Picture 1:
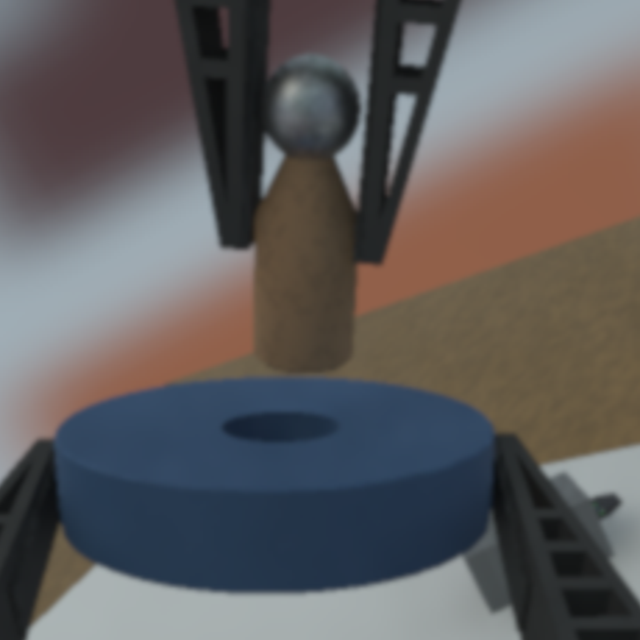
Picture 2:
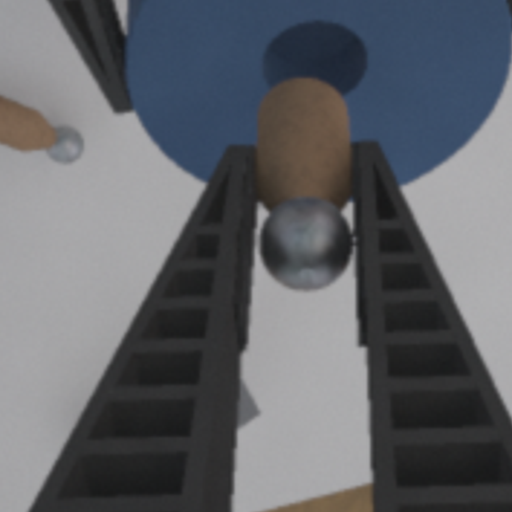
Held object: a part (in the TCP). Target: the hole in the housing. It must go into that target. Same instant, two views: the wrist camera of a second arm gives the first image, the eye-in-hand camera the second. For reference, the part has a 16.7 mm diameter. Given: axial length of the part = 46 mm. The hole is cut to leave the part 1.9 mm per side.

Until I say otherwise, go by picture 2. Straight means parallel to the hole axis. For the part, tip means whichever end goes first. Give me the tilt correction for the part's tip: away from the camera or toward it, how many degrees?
Toward the camera, 11°
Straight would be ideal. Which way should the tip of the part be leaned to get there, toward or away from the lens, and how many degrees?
Toward the lens, 11°
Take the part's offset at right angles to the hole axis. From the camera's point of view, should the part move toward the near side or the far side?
Toward the near side.
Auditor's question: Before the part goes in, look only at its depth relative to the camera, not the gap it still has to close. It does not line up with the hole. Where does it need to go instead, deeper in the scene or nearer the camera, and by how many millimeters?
Nearer the camera, 2.0 mm
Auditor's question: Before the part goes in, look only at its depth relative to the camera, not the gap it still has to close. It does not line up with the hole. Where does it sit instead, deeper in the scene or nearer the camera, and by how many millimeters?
Deeper in the scene, 2.0 mm
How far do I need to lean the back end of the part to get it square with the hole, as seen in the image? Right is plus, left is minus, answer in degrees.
3°
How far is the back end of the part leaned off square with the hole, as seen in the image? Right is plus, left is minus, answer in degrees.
-3°
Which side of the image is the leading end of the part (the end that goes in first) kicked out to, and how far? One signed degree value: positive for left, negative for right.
-3°
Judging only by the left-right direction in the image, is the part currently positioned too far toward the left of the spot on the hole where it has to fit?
Yes
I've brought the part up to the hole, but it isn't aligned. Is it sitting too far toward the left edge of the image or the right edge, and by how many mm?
The left edge, 3.7 mm
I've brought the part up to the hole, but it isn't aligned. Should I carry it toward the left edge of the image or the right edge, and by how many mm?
The right edge, 3.7 mm
